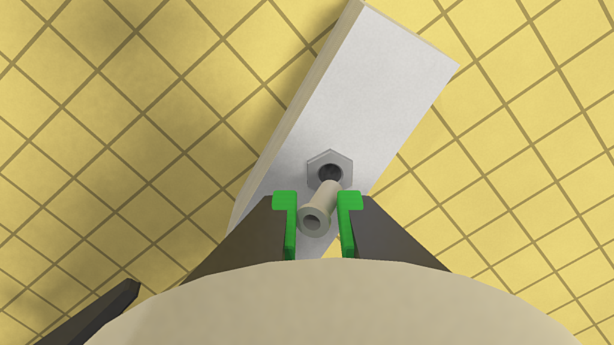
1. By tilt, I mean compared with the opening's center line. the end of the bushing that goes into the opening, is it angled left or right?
right
